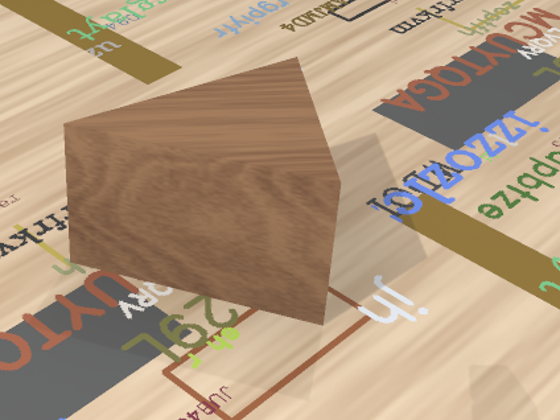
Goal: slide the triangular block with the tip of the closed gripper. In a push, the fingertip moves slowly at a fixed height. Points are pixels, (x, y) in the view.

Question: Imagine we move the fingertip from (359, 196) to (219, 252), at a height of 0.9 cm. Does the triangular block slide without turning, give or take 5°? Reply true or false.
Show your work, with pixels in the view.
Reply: In the view, it goes mostly left.
The center of mass is at (229, 189). Projected to the push's height, it's at (227, 226).
The push's line passes below the center of mass.
Pushing left, below the center of mass, turns it clockwise.
Answer: false
